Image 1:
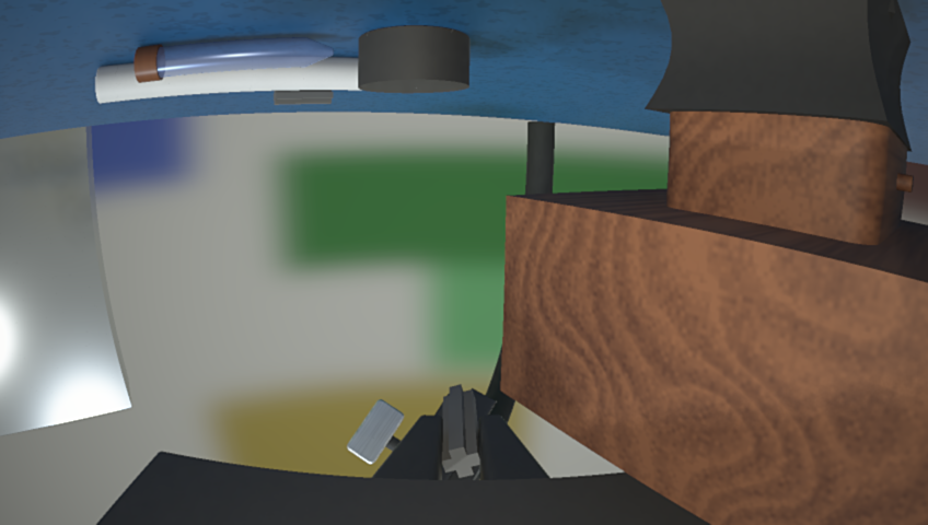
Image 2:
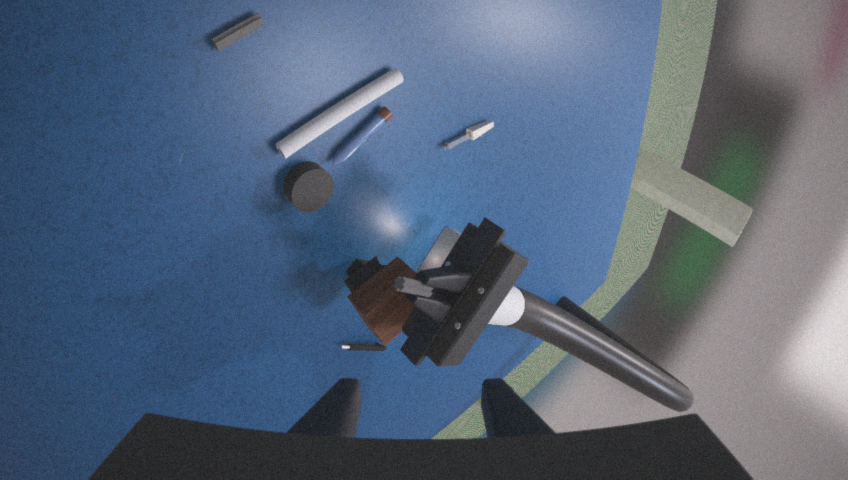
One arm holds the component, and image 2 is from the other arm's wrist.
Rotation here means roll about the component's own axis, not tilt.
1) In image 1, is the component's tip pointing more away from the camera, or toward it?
Away
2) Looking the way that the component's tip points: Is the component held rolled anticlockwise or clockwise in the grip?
Anticlockwise
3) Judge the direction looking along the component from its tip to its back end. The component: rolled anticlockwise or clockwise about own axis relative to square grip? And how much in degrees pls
Clockwise, 16°
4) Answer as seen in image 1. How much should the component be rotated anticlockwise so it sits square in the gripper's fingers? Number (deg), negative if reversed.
-16
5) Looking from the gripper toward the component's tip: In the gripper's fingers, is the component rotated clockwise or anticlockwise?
Anticlockwise
